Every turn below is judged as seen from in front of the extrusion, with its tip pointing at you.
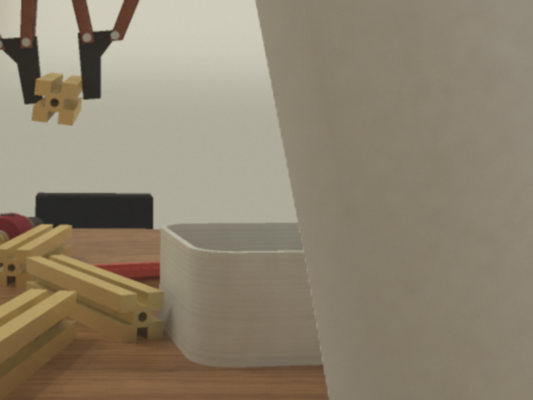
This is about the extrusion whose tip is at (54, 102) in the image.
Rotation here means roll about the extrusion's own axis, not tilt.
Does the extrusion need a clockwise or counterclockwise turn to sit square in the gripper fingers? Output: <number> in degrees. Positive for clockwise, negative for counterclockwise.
-12
